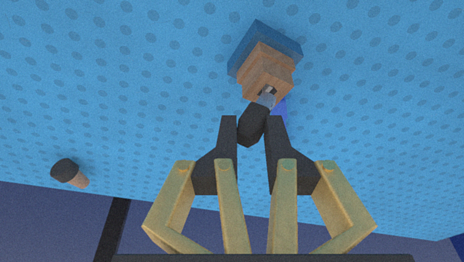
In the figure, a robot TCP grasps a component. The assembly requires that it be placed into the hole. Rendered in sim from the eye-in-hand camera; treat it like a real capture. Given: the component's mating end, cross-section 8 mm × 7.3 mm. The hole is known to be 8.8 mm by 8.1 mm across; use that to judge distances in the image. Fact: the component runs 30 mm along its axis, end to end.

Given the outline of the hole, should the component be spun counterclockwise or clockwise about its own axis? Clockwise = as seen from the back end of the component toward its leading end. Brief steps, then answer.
Across its leading end, its midline runs from (262, 95) to (275, 100)
Matched to the hole, that would run from (264, 93) to (274, 102)
So it's rolled about 29° counterclockwise
Final answer: clockwise
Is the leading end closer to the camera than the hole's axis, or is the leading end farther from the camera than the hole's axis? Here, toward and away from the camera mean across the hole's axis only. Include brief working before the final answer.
Leading end at (269, 98), hole at (267, 92)
Gap along the axis ≈ 2.8 mm
Pushed straight in, it lands at (268, 94)
Its miss has a component of 2.6 px farther from the camera
Scale that way ≈ 1.43 px/mm
Offset = 2.6 / 1.43 = 1.8 mm
Final answer: farther
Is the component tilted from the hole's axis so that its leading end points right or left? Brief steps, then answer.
Leading end at (269, 98)
20 mm back along its center line: (252, 125)
If it were straight, that would be at (273, 127)
The difference has a component of 20.7 px left
At about 2.14 px/mm, that's 20.7 / 2.14 = 9.7 mm
Its back end leans asin(9.7 / 20) = 29° that way, so its leading end points right
Final answer: right
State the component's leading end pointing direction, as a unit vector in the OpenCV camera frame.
[0.48, -0.71, 0.52]
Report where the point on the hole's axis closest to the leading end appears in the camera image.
(268, 95)
